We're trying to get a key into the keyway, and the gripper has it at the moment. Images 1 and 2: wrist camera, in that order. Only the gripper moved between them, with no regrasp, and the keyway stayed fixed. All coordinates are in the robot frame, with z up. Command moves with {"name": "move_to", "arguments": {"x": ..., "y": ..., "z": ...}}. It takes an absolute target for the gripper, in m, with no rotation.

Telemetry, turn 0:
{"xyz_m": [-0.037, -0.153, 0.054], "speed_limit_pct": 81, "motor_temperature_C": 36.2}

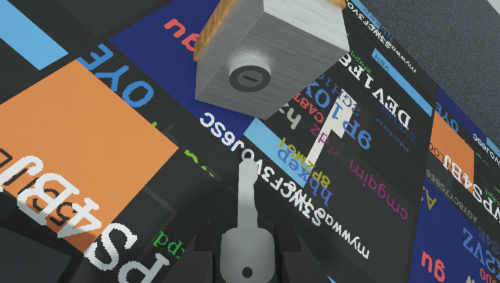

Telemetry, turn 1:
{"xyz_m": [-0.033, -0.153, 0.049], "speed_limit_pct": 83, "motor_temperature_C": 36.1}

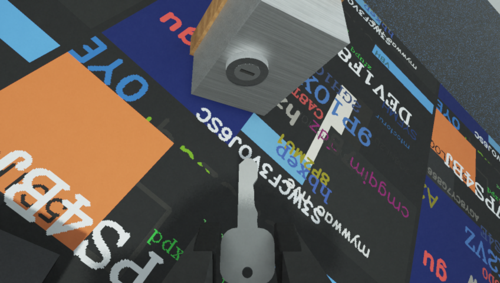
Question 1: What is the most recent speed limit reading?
83%

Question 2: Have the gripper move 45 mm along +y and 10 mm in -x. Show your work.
Now at [-0.033, -0.153, 0.049]
Move by [-0.010, 0.045, 0.000]
x: -0.033 - 0.010 = -0.043
y: -0.153 + 0.045 = -0.108
z: 0.049 + 0.000 = 0.049
Final answer: {"name": "move_to", "arguments": {"x": -0.043, "y": -0.108, "z": 0.049}}
